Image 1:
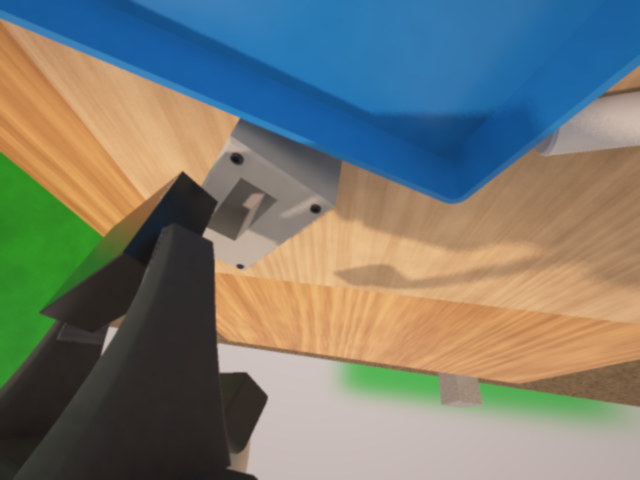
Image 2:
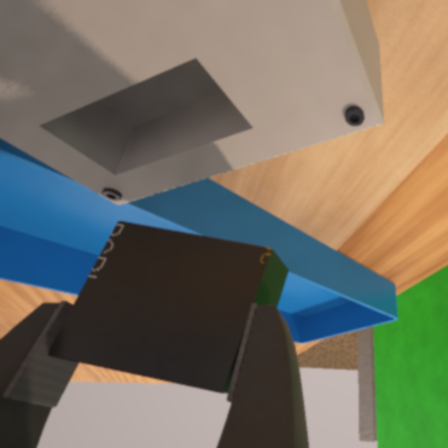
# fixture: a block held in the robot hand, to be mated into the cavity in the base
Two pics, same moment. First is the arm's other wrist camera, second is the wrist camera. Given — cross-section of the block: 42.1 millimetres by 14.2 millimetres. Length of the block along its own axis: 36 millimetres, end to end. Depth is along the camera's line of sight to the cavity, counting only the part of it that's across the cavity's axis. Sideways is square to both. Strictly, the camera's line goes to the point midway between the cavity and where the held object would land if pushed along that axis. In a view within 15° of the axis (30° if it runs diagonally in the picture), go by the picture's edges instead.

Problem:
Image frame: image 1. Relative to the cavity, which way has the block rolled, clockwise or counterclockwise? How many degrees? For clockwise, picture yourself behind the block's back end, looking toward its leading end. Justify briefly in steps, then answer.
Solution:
Across its leading end, its midline runs from (144, 201) to (180, 227)
Matched to the cavity, that would run from (141, 205) to (182, 224)
So it's rolled about 17° clockwise
Answer: 17° clockwise
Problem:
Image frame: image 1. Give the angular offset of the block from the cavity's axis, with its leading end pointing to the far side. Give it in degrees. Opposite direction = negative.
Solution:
15
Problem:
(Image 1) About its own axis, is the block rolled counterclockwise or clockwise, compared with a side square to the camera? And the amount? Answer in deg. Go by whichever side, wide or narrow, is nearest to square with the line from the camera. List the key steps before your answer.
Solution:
Across its leading end, its midline runs from (144, 201) to (180, 227)
Square to the camera, that would run from (142, 204) to (182, 225)
So it's rolled about 12° clockwise
Answer: 12° clockwise
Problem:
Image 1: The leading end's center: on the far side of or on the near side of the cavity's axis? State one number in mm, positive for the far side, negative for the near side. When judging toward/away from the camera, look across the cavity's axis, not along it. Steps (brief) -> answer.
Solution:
Image 1: leading end at (162, 215), cavity at (237, 214)
Image 2: leading end at (209, 245), cavity at (148, 126)
Let g be the gap along the axis, d the offset away from image 1's camera, and s the offset to the right in image 1
s ≈ -23.9 mm
In image 1 it looks 10.4 mm out along the axis: 0.82 g + 0.57 d + 0.07 s = 10.4
In image 2 it looks 22.1 mm out along the axis: 0.74 g - 0.61 d - 0.28 s = 22.1
Solving: g = 17.5 mm, d = -4.0 mm
Answer: -4.0
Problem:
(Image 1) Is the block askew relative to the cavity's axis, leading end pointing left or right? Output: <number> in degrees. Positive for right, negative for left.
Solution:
-1
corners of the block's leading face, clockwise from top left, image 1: (111, 228), (183, 170), (218, 201), (147, 249)
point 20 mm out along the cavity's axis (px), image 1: (221, 252)
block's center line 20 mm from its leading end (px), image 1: (134, 256)
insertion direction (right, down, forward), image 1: [0.14, -0.81, 0.57]
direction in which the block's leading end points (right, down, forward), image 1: [-0.01, -0.69, 0.72]
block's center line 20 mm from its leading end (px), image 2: (180, 314)
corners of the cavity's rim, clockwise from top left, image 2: (38, 125), (196, 57), (253, 128), (115, 175)
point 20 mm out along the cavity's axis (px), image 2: (124, 196)
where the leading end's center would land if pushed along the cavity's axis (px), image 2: (219, 195)
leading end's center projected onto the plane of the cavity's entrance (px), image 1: (184, 181)
